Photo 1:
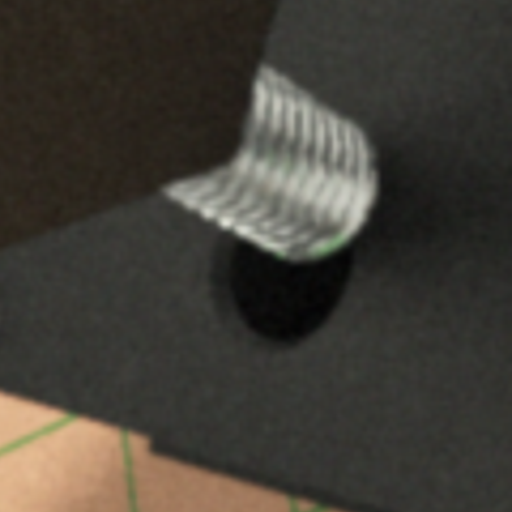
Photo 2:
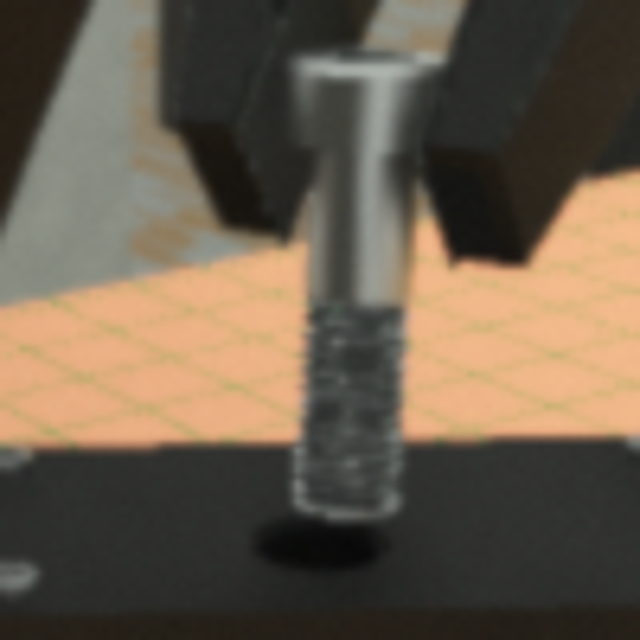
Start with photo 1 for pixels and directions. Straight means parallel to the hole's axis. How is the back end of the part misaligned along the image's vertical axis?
Tilted up

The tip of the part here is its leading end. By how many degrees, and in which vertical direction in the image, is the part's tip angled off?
6° down

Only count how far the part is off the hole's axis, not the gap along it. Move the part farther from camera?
Yes

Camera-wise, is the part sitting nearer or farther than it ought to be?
nearer

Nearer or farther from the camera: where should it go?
farther

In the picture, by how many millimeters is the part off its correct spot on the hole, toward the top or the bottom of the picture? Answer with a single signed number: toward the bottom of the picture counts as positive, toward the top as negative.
-5 mm
